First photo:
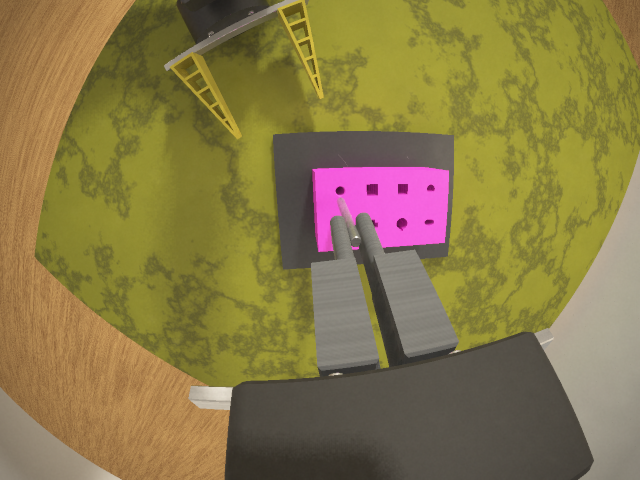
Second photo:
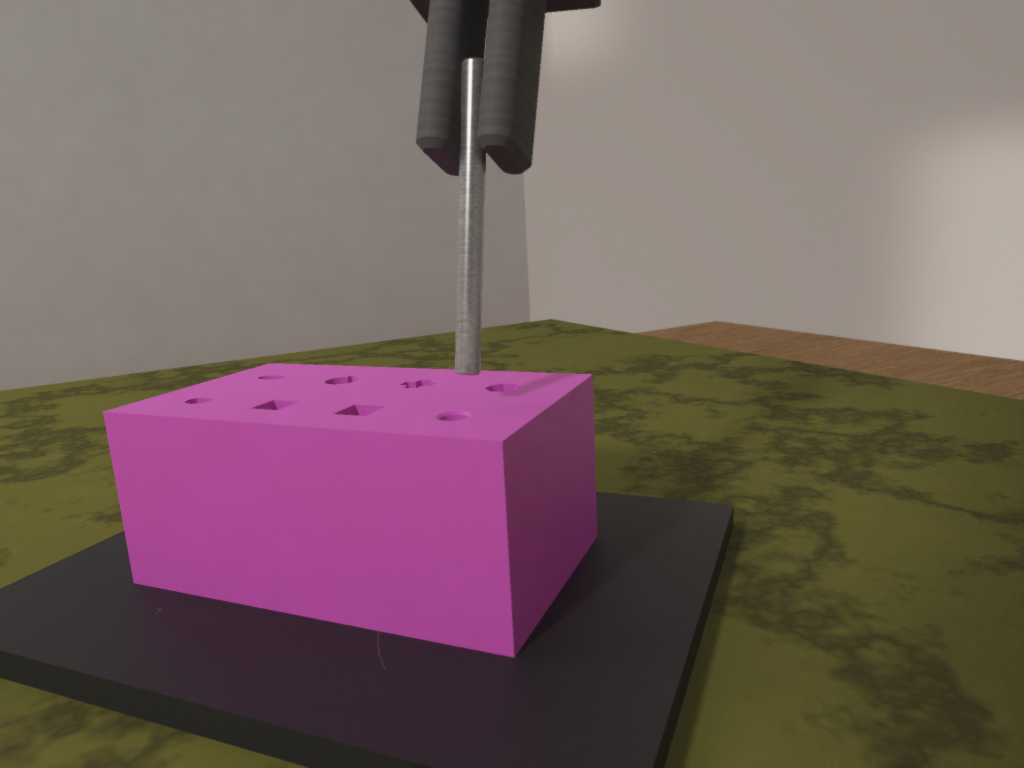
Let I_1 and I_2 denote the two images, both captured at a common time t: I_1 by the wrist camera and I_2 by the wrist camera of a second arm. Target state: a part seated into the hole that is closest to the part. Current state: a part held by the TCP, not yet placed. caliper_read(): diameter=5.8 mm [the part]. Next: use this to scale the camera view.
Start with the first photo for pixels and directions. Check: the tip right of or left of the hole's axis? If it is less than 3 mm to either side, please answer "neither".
neither

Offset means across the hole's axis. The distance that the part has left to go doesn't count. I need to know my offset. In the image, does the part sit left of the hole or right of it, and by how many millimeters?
Left of it, 0.8 mm

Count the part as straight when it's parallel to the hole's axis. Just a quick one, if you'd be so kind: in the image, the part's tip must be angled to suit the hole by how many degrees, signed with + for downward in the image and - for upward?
+7.7°

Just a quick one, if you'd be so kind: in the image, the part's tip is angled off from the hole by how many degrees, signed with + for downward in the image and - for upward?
-7.7°

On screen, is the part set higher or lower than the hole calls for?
lower

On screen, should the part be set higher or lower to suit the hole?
higher
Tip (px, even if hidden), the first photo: (340, 201)
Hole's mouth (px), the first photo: (340, 191)
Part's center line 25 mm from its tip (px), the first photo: (345, 213)
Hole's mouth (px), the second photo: (453, 415)
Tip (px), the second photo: (467, 374)
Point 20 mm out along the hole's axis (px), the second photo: (447, 325)
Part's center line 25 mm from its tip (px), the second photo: (470, 261)
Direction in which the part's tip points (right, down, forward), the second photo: [-0.03, 0.99, 0.11]
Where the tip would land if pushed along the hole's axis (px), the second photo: (470, 409)
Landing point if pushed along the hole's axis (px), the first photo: (339, 199)
